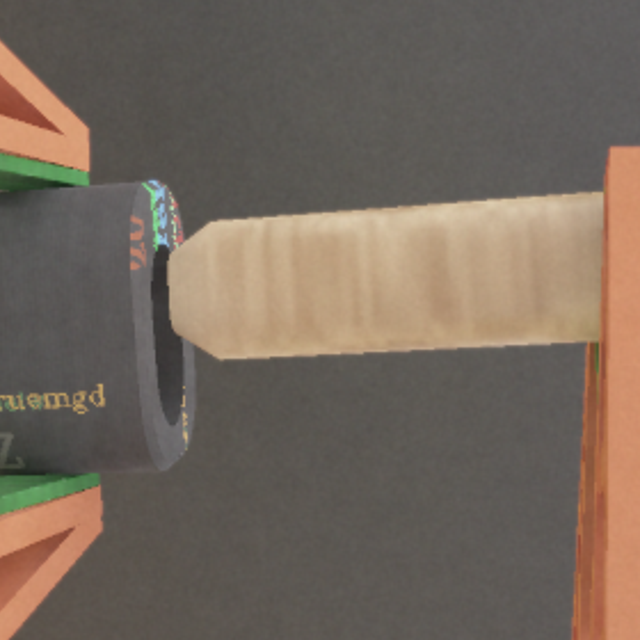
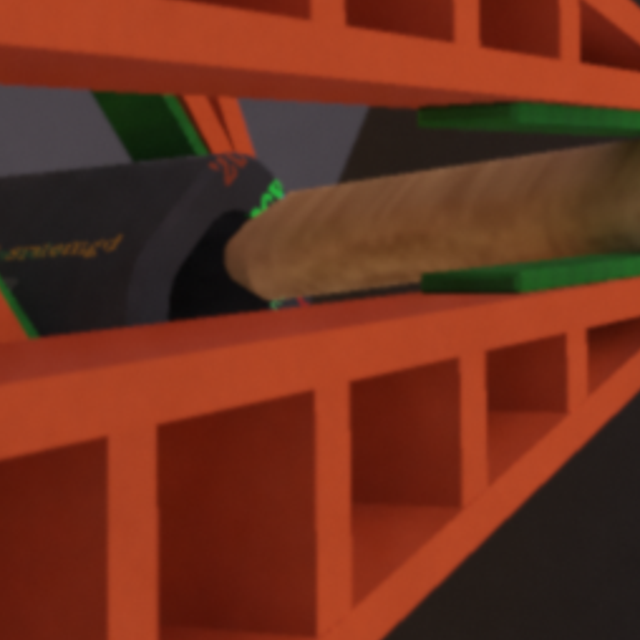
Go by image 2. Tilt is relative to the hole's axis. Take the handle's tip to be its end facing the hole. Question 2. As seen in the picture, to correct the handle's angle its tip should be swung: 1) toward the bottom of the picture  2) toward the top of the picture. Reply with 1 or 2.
2
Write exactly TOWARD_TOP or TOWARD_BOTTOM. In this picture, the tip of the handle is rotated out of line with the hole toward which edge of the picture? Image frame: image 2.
TOWARD_BOTTOM
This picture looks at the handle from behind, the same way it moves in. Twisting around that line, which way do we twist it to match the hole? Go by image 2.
Counterclockwise.
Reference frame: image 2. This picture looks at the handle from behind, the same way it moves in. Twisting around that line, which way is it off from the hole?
Clockwise.
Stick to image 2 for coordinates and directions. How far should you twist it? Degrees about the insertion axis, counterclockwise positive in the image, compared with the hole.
+8
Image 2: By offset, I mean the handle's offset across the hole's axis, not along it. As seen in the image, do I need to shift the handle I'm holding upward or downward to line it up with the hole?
downward
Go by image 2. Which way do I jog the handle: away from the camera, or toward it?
toward
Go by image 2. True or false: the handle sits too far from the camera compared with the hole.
True
